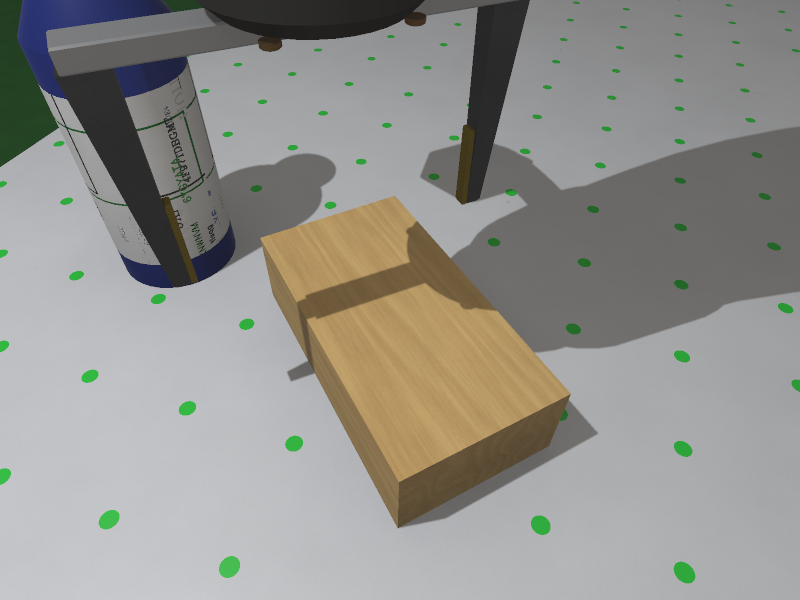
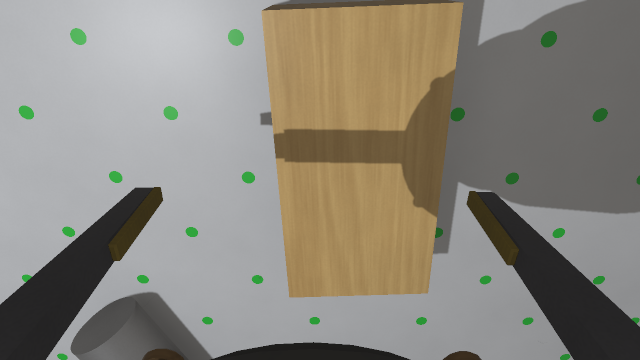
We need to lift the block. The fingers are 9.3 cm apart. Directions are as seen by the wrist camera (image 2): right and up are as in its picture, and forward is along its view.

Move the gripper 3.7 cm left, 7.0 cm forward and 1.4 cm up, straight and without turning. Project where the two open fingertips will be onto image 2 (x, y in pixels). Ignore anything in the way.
(145, 159) and (336, 162)

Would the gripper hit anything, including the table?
Yes.
